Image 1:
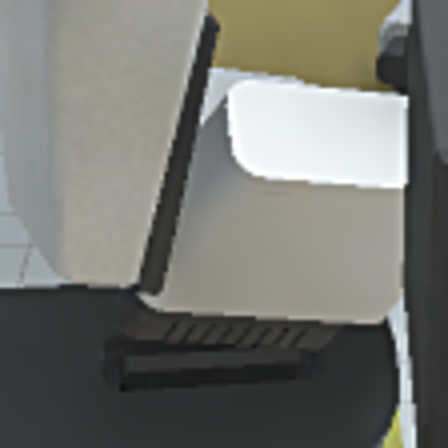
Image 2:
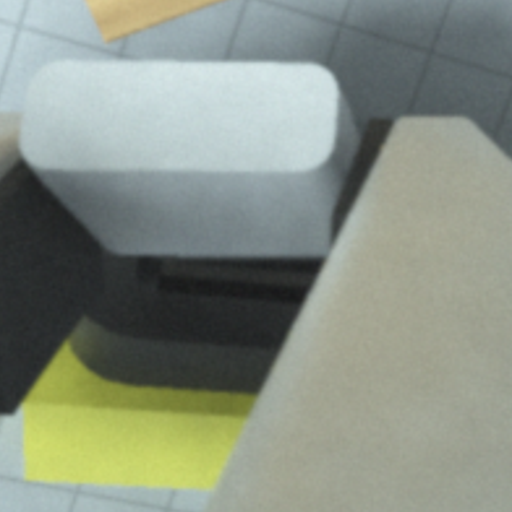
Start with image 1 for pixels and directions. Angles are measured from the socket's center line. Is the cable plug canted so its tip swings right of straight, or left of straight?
Left

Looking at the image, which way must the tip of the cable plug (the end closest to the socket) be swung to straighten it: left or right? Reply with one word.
right

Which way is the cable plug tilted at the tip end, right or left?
Left

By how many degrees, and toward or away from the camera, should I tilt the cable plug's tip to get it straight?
11 degrees, away from the camera.

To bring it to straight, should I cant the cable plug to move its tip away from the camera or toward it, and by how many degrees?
Tip away from the camera, 11°
